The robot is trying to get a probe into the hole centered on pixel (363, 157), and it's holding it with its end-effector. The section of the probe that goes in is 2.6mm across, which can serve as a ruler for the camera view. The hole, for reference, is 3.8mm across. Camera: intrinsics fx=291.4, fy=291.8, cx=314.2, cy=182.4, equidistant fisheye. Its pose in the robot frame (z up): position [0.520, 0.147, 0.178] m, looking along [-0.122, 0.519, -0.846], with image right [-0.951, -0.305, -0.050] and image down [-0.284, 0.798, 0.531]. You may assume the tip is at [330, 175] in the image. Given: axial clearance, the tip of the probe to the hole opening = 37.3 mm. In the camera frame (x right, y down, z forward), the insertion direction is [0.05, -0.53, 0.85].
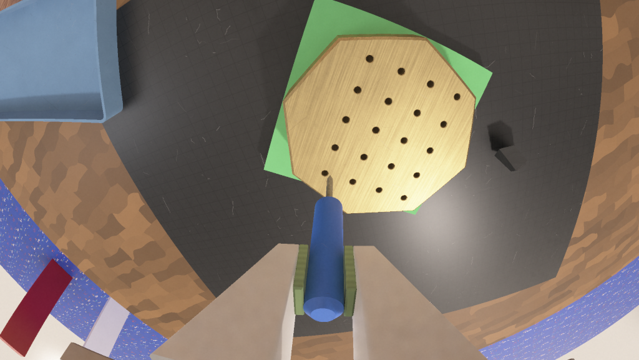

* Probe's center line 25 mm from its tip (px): [328, 208]
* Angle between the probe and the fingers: 6 degrees
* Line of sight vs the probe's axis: 28 degrees
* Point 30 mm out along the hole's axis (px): [369, 186]
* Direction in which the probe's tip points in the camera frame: [0.07, -0.49, 0.87]
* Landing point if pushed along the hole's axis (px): [330, 140]
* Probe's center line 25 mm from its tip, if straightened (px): [329, 210]
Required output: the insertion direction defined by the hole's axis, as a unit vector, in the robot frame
[0.00, 0.00, -1.00]
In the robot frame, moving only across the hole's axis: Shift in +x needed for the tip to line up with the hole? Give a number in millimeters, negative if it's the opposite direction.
-21.2
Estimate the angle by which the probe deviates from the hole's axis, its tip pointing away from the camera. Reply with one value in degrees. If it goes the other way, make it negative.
3
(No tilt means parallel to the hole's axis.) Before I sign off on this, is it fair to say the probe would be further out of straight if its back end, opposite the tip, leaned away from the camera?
No
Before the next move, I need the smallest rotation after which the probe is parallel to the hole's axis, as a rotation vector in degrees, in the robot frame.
[-2, -2, 0]
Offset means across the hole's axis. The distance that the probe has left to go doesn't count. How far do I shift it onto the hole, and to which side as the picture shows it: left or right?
17.5 mm to the right
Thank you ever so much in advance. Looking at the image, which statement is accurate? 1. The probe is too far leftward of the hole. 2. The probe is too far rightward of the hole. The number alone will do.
1
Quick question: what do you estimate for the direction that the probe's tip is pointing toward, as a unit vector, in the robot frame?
[-0.03, 0.04, -1.00]
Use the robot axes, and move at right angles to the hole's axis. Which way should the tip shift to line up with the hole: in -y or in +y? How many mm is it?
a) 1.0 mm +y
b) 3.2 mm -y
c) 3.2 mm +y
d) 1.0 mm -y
c
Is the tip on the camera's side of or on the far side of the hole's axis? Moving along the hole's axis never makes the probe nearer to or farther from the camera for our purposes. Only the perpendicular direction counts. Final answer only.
Camera's side
